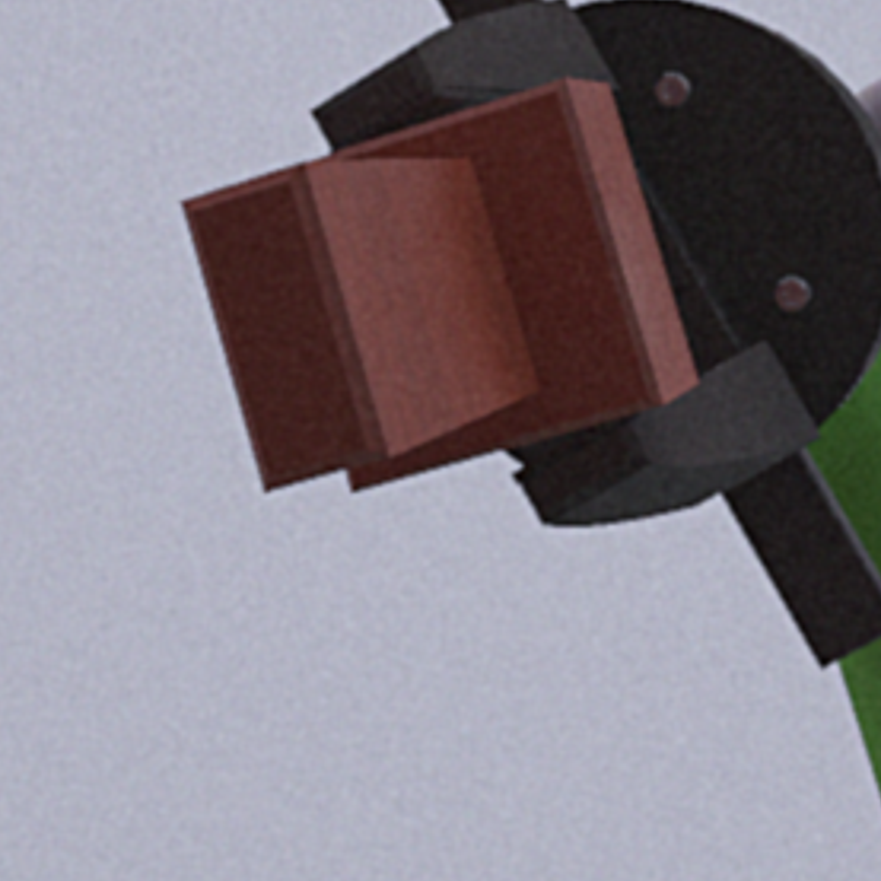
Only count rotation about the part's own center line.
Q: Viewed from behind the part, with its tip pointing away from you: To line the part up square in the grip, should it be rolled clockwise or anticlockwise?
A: clockwise
